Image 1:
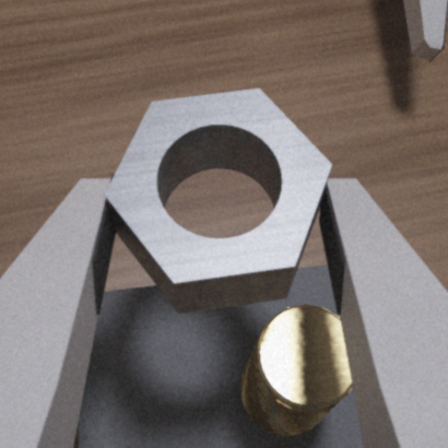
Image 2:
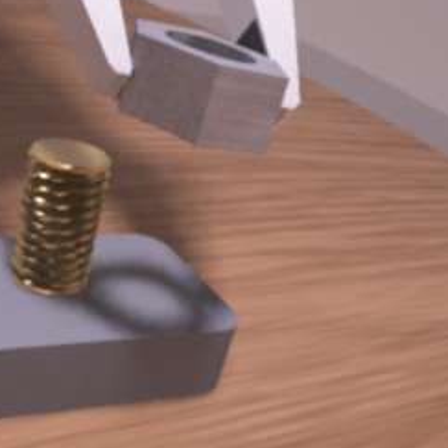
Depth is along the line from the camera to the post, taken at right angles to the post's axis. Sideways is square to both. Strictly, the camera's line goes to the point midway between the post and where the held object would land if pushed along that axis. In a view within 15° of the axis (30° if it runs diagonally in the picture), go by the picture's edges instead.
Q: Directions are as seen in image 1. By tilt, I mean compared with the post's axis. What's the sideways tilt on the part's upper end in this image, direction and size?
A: Left, 4°

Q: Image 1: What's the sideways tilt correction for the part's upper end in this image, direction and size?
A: Right, 4°

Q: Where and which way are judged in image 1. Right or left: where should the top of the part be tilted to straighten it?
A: right

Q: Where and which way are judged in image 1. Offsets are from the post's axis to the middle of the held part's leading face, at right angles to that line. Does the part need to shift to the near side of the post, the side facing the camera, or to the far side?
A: near

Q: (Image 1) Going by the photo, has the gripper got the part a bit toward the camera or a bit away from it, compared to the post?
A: A bit away from the camera, 13.8 mm.

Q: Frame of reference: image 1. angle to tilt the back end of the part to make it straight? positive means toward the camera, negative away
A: -2°

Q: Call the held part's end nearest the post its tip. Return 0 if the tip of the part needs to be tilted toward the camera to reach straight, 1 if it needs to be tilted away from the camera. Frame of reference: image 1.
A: 0

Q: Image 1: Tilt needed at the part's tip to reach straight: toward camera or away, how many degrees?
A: Toward, 2°

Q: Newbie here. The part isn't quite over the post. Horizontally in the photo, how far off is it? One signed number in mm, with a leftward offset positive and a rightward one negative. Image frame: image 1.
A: +28.8 mm

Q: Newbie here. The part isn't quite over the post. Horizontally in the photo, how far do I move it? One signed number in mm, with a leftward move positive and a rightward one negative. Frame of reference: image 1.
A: -28.8 mm
